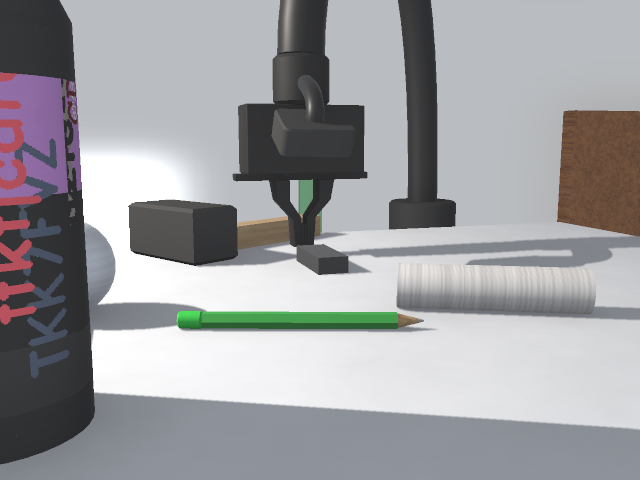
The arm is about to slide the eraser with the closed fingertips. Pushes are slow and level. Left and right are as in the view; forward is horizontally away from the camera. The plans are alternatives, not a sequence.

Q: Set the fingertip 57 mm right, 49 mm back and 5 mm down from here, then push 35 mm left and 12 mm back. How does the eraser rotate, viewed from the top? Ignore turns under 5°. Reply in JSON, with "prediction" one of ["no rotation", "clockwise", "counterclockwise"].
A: {"prediction": "clockwise"}

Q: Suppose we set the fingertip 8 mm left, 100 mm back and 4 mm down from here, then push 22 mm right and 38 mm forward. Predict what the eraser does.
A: It slides, and turns counterclockwise by about 15° (seen from above).

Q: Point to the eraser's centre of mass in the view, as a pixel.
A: (321, 258)

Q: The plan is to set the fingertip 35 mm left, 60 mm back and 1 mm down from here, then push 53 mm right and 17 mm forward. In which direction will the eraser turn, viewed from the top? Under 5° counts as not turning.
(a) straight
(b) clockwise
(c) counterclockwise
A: b

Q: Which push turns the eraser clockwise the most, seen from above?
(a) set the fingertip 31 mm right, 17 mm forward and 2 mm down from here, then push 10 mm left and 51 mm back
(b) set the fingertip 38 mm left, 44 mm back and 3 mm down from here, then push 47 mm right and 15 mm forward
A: (b)

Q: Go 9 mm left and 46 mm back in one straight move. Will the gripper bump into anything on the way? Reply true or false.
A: true

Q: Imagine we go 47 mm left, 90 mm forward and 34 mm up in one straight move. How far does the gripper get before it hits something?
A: All the way
